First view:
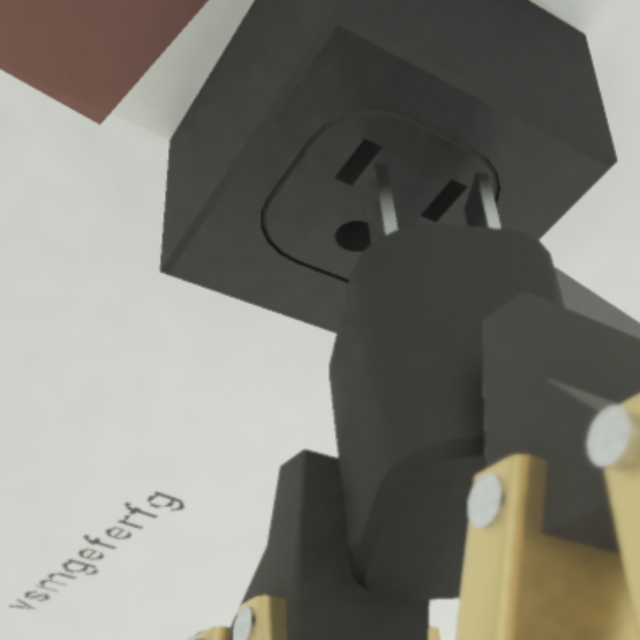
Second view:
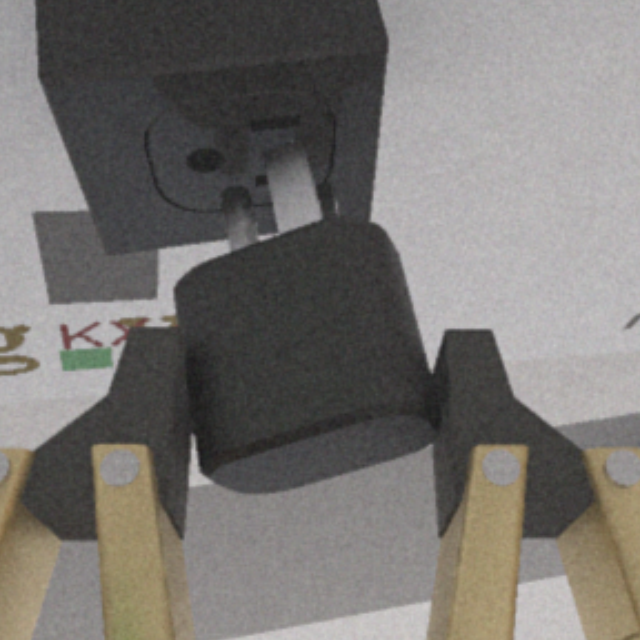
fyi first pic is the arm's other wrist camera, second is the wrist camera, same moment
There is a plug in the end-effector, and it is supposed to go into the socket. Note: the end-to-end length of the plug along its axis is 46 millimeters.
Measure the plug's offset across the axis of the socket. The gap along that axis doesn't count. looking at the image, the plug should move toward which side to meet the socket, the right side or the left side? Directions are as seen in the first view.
the left side

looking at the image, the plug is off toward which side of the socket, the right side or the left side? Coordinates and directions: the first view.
the right side

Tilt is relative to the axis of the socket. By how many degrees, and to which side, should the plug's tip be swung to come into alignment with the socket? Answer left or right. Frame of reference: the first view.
3 degrees, right

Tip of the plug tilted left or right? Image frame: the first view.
Left

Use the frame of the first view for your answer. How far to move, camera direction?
1 mm away from the camera.

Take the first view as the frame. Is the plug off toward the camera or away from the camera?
toward the camera

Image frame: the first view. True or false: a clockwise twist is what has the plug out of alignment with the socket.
False
